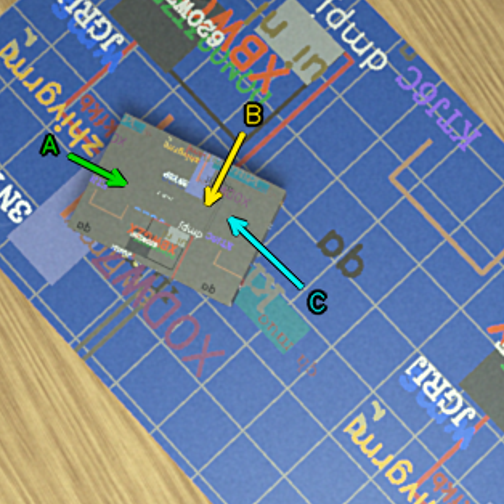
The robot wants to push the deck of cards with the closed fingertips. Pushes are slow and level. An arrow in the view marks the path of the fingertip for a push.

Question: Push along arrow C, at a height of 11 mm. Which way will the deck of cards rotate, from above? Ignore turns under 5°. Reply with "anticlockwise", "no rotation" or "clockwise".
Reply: anticlockwise
